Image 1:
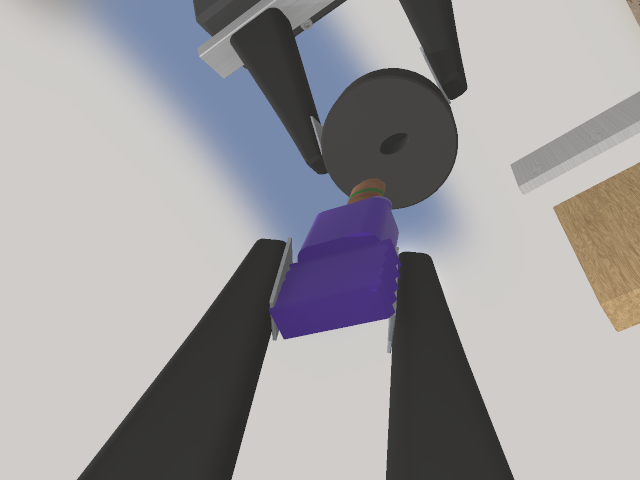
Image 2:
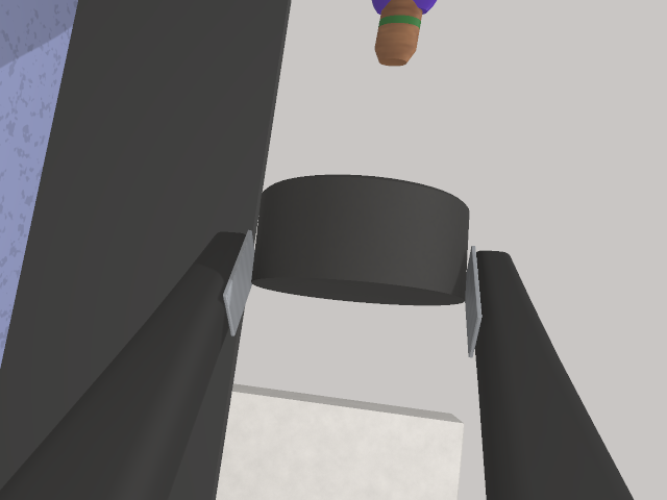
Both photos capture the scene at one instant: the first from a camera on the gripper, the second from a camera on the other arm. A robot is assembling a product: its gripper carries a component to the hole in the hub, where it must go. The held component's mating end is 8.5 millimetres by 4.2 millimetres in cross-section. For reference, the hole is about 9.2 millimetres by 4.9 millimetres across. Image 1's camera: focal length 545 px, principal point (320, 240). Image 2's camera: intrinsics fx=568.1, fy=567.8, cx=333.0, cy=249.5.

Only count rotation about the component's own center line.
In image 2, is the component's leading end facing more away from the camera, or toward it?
Toward
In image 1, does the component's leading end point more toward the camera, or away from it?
Away
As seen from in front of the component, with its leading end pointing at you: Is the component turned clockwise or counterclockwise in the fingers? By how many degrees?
Clockwise, 24°
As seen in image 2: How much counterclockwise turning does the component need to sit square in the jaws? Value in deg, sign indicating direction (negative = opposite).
24
